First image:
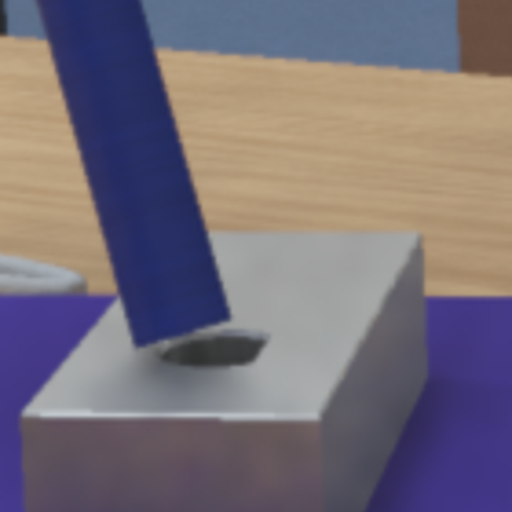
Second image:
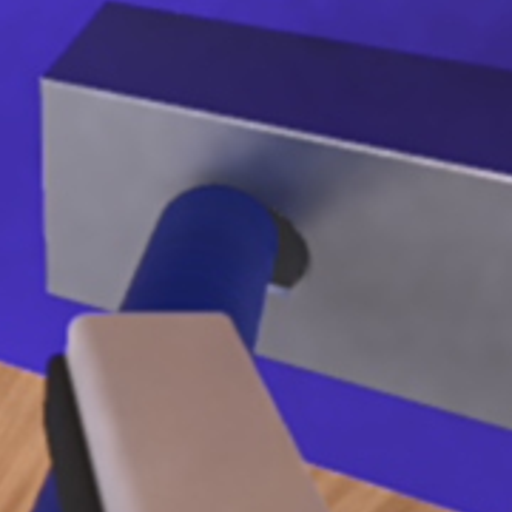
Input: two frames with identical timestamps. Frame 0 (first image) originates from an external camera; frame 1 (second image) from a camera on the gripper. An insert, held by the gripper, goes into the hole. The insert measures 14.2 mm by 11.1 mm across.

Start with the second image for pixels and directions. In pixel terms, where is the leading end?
[214, 239]

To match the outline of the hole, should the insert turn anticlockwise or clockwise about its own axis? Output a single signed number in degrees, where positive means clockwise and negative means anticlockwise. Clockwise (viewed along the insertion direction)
28

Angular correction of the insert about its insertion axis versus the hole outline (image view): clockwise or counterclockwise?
clockwise

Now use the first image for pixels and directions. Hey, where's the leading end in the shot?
[190, 332]

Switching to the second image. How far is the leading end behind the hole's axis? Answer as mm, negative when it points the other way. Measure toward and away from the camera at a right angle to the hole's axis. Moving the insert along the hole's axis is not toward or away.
-2.3

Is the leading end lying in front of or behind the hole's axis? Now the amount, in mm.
2.3 mm in front

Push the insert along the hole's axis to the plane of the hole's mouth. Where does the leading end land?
[222, 226]

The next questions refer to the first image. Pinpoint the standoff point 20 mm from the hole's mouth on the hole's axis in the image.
[215, 187]

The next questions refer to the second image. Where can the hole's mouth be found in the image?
[243, 252]

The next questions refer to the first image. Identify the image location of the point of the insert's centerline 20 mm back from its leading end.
[144, 172]

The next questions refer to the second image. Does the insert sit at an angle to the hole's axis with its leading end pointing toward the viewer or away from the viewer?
away

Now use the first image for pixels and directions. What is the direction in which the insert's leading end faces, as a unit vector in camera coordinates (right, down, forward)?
[0.28, 0.95, -0.14]

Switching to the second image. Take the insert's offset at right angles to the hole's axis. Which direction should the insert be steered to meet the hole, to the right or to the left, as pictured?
It should be steered to the right.

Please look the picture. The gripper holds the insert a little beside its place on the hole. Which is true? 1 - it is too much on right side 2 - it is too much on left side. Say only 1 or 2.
2

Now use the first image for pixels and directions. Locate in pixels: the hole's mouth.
[222, 348]

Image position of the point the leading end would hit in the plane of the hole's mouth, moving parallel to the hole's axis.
[191, 354]

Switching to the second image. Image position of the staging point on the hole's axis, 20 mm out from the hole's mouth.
[183, 360]

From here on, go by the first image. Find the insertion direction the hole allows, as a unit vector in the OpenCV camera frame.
[0.04, 0.99, 0.09]

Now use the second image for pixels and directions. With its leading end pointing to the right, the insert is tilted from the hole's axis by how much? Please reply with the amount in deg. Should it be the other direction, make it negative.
-5

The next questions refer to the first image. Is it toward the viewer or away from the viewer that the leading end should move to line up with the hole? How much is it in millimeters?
2.1 mm away

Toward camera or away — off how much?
2.1 mm toward the camera.
